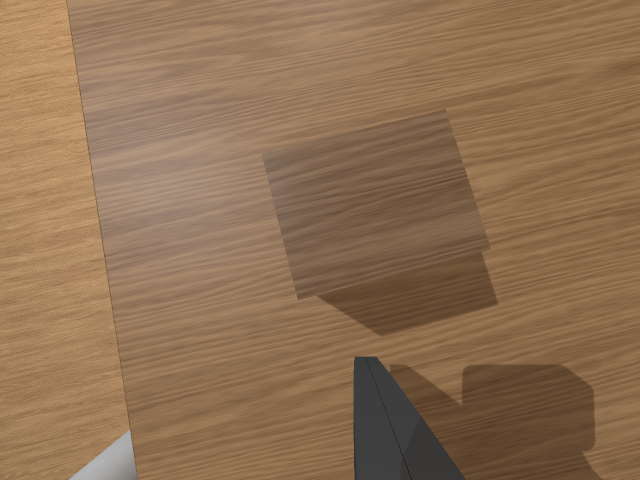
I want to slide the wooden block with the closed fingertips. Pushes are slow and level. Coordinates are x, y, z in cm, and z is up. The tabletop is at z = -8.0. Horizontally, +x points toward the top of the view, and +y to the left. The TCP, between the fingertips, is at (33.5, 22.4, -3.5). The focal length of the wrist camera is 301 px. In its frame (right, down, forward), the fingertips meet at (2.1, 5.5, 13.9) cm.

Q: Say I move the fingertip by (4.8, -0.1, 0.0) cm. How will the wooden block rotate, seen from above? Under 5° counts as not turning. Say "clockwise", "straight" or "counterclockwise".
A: straight
